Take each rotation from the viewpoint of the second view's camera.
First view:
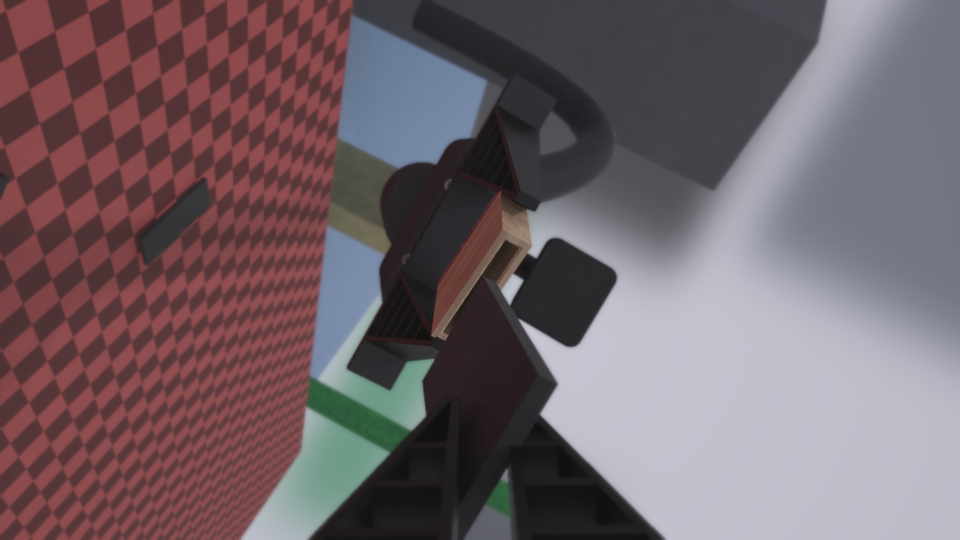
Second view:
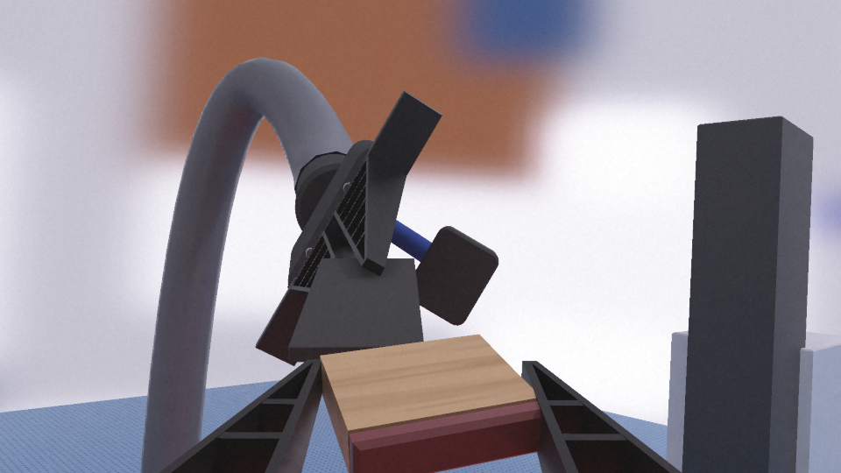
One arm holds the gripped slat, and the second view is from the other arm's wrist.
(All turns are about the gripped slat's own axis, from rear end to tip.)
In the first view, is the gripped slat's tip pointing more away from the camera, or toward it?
Away

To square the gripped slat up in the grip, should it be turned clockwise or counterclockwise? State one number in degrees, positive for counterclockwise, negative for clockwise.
-31

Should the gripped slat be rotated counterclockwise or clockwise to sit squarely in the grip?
Clockwise
